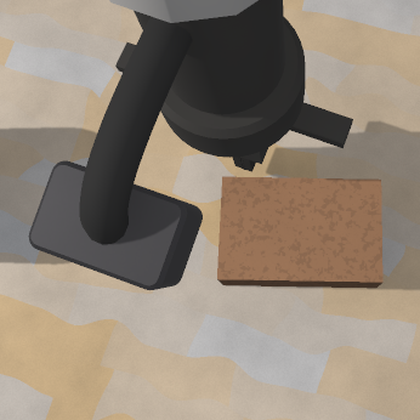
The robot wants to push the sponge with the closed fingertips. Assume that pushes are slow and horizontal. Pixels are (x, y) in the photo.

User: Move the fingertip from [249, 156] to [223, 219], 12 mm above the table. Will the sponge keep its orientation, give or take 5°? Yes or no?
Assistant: No

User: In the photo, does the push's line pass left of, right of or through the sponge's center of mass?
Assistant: Left of it

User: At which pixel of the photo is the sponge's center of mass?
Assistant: [300, 233]

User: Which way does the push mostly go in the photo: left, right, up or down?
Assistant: down
